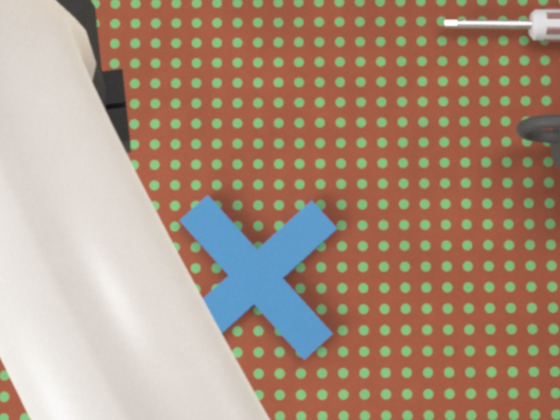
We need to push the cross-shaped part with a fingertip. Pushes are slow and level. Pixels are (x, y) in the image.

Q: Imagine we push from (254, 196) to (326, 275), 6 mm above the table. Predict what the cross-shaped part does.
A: It slides, and turns clockwise by about 40° (seen from above).
